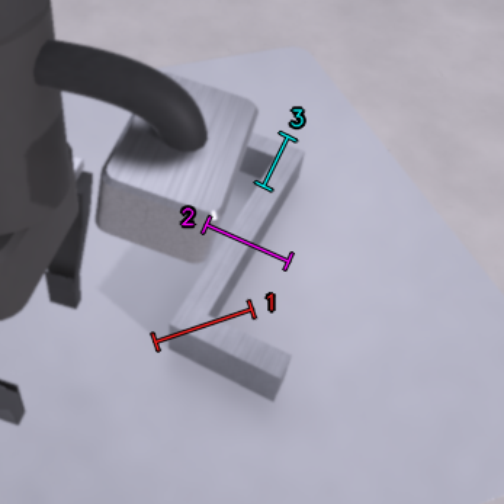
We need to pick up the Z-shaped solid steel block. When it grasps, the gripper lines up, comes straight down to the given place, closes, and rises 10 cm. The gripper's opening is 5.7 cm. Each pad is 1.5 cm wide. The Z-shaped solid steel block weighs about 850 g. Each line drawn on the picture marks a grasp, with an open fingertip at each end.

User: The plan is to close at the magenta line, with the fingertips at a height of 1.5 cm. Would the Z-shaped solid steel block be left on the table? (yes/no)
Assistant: no
